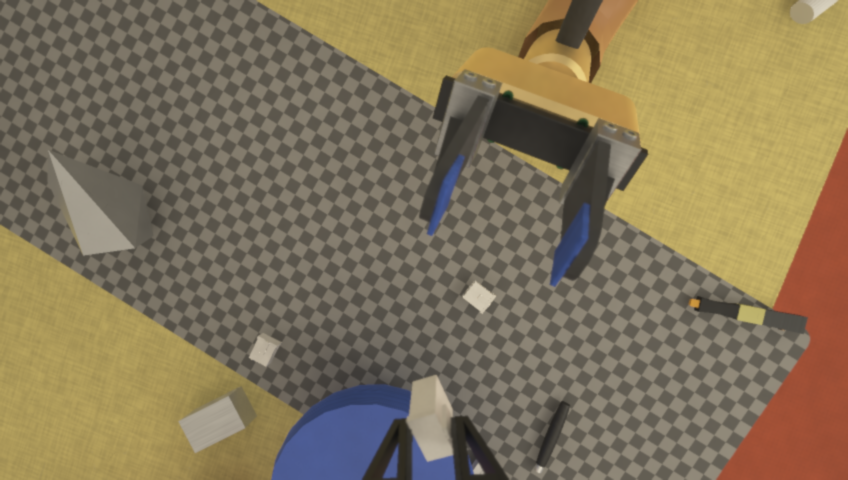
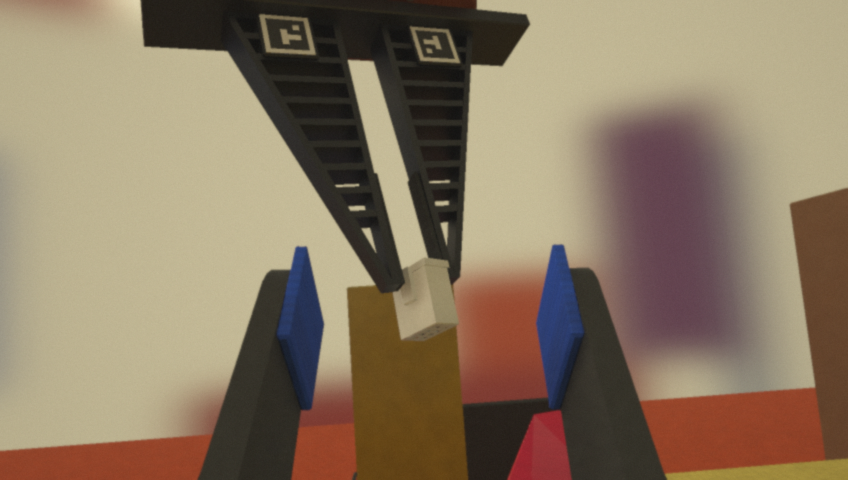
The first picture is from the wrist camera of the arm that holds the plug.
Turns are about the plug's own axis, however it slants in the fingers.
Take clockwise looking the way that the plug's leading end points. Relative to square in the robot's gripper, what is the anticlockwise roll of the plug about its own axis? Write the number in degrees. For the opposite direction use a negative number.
+20
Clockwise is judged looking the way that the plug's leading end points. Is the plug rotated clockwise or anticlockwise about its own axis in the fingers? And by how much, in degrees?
anticlockwise, 20°
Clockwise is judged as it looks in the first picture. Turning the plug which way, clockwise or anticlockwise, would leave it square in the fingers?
clockwise
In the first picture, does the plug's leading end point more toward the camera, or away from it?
away
